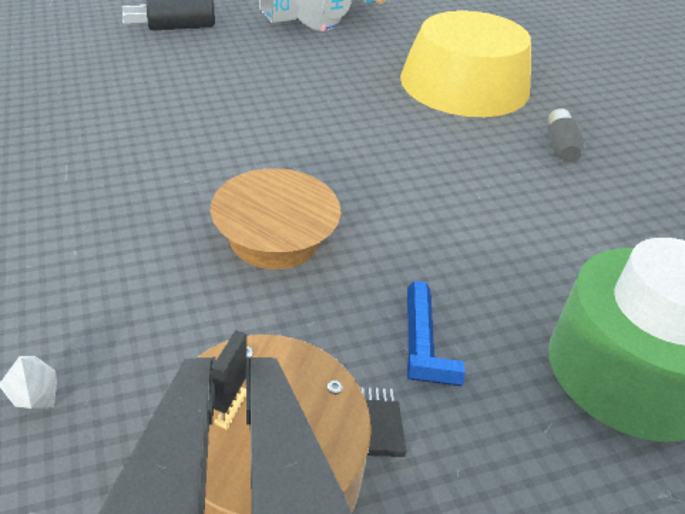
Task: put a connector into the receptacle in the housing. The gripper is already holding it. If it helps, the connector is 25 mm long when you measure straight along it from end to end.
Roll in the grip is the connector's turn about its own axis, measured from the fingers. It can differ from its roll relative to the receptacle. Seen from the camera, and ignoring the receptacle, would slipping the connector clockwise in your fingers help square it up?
No

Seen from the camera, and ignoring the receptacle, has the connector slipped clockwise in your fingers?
Yes

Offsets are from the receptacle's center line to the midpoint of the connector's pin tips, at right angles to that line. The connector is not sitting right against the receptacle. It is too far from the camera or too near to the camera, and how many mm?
Too near to the camera, by 6.1 mm.

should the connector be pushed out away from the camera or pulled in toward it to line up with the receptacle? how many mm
pushed out away from the camera, 6.1 mm

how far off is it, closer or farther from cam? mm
closer, 6.1 mm
